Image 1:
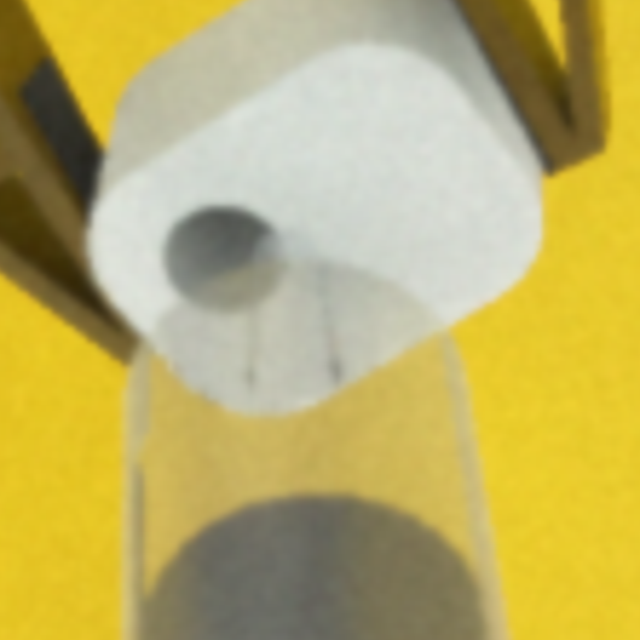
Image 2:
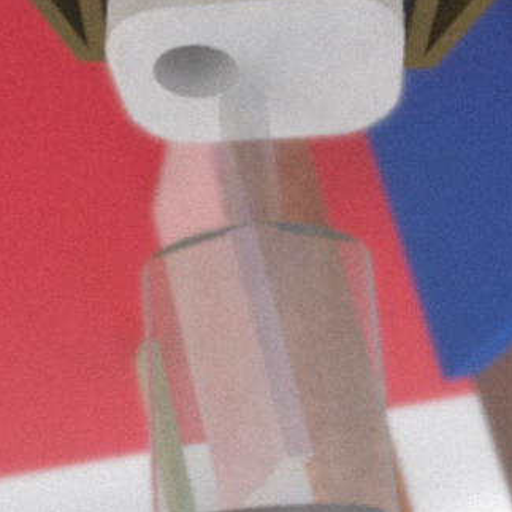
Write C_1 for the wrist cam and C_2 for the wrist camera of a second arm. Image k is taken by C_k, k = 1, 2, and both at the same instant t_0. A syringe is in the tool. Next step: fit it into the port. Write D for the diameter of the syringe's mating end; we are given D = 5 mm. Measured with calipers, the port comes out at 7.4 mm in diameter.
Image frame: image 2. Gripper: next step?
Swing the syringe's tail end 4.5 deg to the left and 2.6 deg toward the viewer, pivoting on its tip. Shift the syringe 4 mm to the left. Then guide it straight in.
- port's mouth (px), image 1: (223, 259)
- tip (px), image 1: (285, 259)
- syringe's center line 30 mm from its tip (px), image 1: (308, 560)
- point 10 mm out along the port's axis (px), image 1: (211, 348)
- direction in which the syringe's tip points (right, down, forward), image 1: [-0.06, -0.54, 0.84]
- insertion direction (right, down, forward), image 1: [0.03, -0.54, 0.84]
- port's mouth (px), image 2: (196, 72)
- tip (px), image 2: (242, 99)
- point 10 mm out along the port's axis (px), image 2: (193, 175)
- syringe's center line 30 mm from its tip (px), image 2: (268, 443)
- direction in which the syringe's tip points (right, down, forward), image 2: [-0.06, -0.96, 0.27]
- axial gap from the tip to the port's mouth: 2 mm
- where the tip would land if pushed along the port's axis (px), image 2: (243, 76)
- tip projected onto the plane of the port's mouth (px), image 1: (287, 239)
